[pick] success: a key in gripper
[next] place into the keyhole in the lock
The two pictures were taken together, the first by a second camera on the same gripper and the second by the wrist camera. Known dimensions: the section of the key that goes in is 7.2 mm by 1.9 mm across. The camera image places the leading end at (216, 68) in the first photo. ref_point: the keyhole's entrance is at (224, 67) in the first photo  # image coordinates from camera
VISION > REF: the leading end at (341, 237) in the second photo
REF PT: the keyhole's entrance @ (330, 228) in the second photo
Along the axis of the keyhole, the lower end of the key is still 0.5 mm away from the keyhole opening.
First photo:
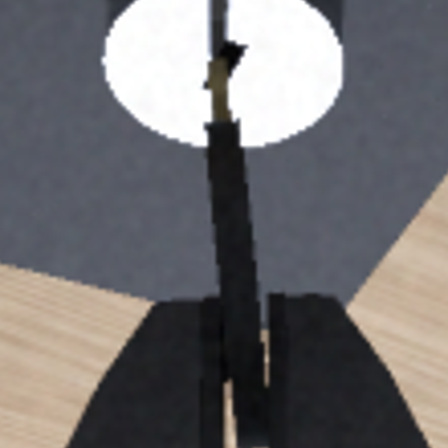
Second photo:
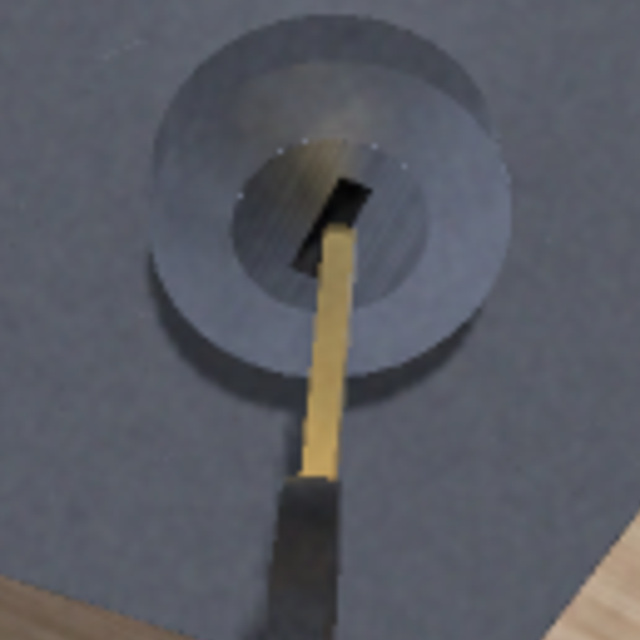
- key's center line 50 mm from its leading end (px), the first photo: (249, 389)
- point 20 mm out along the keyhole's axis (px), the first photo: (217, 221)
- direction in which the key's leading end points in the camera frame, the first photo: [-0.10, -0.63, 0.77]
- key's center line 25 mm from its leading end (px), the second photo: (313, 550)
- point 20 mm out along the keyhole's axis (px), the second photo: (345, 408)
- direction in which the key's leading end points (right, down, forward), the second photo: [0.08, -0.84, 0.53]
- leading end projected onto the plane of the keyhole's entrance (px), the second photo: (341, 233)
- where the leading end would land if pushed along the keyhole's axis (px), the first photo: (217, 65)
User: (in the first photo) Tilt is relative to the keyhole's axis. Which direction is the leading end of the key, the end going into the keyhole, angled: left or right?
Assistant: left
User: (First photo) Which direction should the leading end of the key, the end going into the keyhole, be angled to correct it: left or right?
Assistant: right
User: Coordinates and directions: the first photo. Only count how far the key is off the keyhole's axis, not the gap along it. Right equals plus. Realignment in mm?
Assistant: 0.7 mm
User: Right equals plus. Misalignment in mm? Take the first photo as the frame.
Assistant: -0.7 mm
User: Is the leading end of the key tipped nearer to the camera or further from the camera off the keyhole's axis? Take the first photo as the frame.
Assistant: further
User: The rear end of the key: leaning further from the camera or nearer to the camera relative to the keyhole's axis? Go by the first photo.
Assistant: nearer
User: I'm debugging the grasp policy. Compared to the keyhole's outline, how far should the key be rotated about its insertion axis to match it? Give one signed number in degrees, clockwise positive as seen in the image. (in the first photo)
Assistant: 26°
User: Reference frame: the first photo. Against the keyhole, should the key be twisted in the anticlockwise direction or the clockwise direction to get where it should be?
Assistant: clockwise
